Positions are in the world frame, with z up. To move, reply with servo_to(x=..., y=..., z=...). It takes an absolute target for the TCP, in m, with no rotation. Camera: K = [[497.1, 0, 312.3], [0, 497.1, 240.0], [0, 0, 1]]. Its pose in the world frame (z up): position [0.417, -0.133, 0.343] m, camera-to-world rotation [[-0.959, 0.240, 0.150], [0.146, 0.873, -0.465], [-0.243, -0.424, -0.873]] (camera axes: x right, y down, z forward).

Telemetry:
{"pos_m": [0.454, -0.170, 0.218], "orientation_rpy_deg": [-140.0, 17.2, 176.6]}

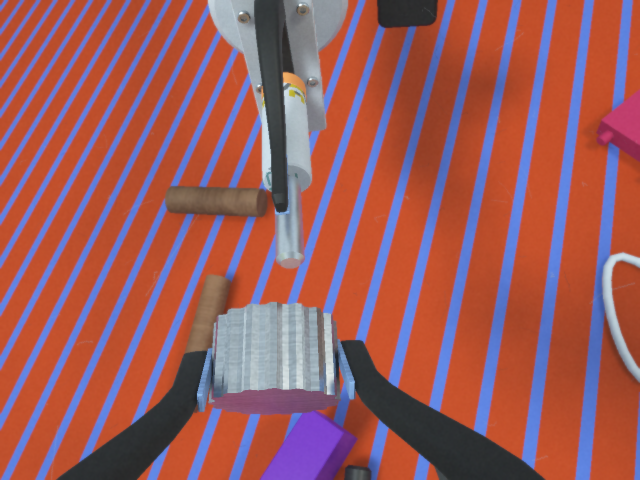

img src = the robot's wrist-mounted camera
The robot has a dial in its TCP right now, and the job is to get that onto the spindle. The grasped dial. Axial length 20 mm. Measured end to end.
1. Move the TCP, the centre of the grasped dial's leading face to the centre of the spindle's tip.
servo_to(x=0.449, y=-0.190, z=0.211)
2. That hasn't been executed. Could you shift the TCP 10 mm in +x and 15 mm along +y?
servo_to(x=0.464, y=-0.155, z=0.218)
